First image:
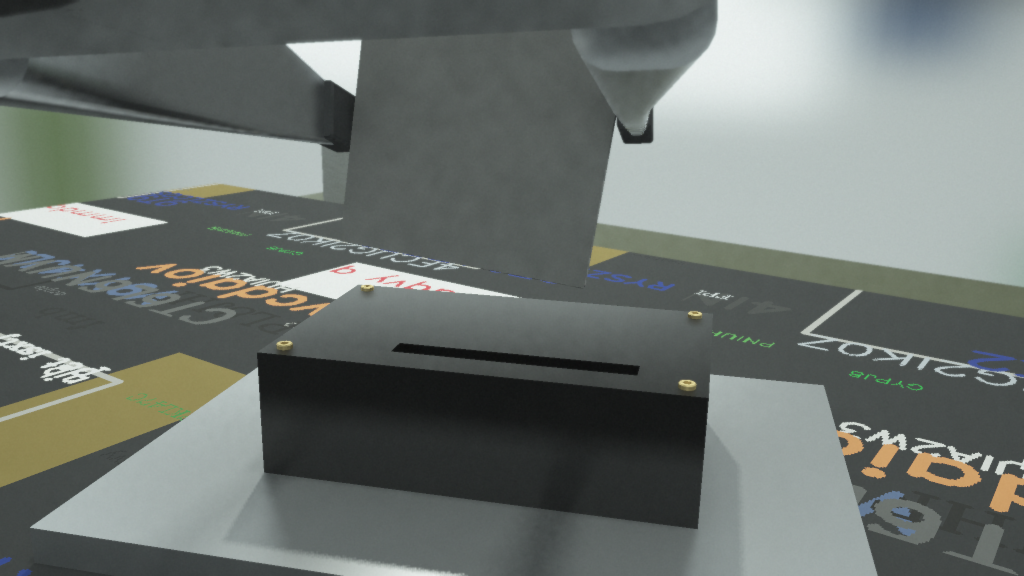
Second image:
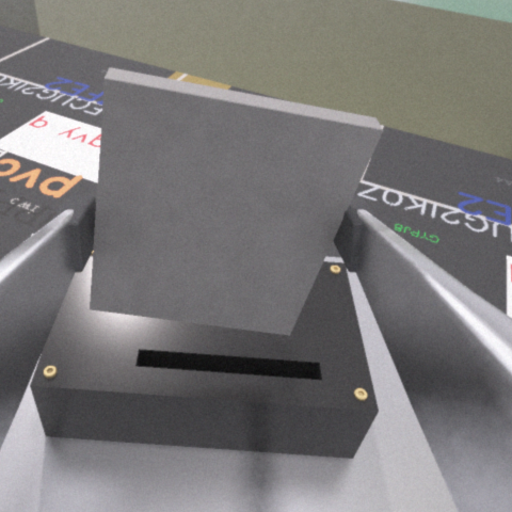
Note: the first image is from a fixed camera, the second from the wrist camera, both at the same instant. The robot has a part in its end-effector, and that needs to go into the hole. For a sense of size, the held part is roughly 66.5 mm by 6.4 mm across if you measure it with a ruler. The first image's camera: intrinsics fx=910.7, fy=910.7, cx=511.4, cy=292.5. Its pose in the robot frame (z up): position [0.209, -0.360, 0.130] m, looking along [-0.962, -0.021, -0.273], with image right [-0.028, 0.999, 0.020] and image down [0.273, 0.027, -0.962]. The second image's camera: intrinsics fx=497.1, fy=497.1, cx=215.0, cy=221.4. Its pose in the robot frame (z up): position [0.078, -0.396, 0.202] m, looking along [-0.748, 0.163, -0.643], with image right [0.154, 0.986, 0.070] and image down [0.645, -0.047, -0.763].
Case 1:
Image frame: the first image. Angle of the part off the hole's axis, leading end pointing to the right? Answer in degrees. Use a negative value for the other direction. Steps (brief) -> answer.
Leading end at (462, 262)
50 mm back along its center line: (489, 71)
If it were straight, that would be at (463, 69)
The difference has a component of 26.2 px to the right
At about 3.97 px/mm, that's 26.2 / 3.97 = 6.6 mm
Its rear end leans asin(6.6 / 50) = 8° that way, so its leading end points to the left
Answer: -8

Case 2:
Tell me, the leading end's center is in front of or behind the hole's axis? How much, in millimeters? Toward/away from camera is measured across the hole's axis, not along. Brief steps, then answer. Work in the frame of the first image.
The first image: leading end at (462, 262), hole at (513, 358)
The second image: leading end at (192, 315), hole at (229, 364)
Let g be the gap along the axis, d the offset away from the first image's camera, and s the offset to the right in the first image
s ≈ -14.1 mm
In the first image it looks 25.3 mm out along the axis: 0.94 g + 0.34 d + 0.01 s = 25.3
In the second image it looks 13.4 mm out along the axis: 0.56 g + 0.77 d + 0.29 s = 13.4
Solving: g = 25.6 mm, d = 4.1 mm
Answer: 4.1 mm behind

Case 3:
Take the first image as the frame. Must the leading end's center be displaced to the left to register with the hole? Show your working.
Leading end at (462, 262), hole at (513, 358)
Gap along the axis ≈ 25.7 mm
Pushed straight in, it lands at (461, 353)
Its miss has a component of 51.8 px to the left
Scale that way ≈ 3.67 px/mm
Offset = 51.8 / 3.67 = 14.1 mm
Answer: No

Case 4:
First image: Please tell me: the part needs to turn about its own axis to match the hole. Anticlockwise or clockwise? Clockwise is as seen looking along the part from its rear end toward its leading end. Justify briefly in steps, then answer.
Across its leading end, its midline runs from (344, 239) to (584, 286)
Matched to the hole, that would run from (346, 238) to (584, 287)
So it's rolled about 2° anticlockwise
Answer: Clockwise
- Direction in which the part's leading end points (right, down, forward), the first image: [-0.15, 0.95, 0.26]
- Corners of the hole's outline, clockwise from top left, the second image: (138, 348), (319, 362), (322, 380), (135, 366)
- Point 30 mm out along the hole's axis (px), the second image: (237, 311)
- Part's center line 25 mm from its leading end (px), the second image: (206, 261)
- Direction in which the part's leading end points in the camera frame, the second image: [-0.20, 0.77, 0.61]
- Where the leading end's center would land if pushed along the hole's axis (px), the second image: (189, 360)
